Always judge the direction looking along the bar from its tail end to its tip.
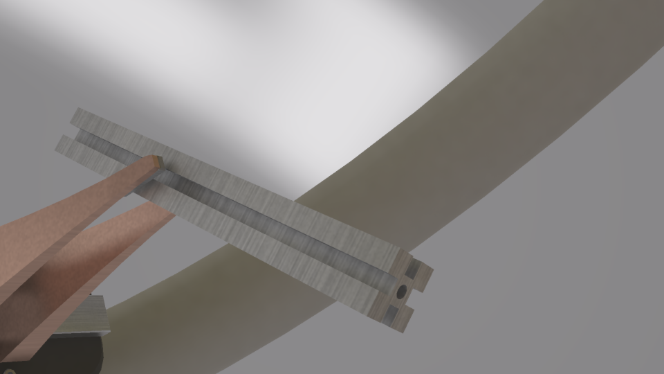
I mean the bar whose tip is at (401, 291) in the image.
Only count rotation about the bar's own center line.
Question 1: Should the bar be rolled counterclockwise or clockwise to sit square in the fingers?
Clockwise
